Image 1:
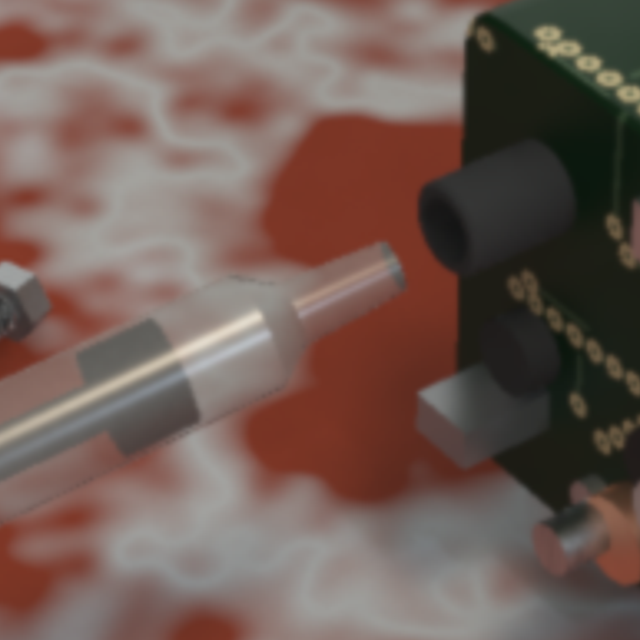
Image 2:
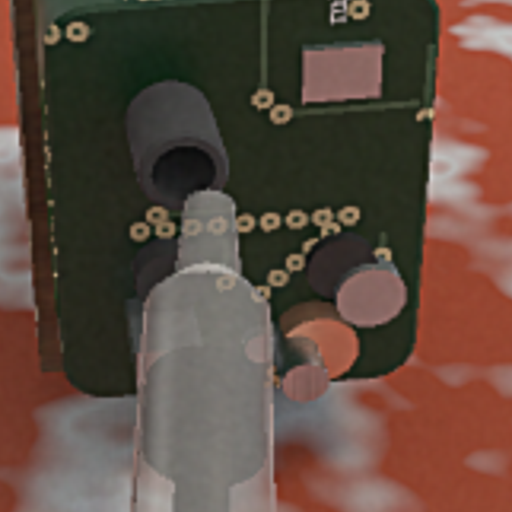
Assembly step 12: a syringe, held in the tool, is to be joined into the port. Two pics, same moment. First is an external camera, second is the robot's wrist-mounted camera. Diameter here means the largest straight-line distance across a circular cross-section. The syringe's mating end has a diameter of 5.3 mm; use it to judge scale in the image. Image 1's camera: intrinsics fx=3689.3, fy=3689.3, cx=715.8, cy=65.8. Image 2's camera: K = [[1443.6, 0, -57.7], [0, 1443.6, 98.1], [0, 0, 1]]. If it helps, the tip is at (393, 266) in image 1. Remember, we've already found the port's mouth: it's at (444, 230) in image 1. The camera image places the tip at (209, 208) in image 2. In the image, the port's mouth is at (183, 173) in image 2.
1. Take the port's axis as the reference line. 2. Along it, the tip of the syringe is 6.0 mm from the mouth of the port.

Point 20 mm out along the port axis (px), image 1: (233, 324)
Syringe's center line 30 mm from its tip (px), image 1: (39, 434)
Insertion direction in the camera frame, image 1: [0.76, -0.33, 0.56]
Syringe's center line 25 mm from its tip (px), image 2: (203, 452)
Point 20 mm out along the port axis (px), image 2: (222, 308)
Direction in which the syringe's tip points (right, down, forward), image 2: [0.16, -0.64, 0.75]
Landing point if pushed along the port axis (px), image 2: (198, 172)
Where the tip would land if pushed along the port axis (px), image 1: (454, 238)
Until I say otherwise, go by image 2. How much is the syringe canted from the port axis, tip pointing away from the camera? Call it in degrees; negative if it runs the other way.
-9
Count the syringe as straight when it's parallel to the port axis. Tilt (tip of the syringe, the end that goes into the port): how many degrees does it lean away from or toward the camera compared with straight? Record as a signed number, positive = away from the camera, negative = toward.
-9°
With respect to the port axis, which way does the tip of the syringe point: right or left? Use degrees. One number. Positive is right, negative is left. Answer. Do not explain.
13
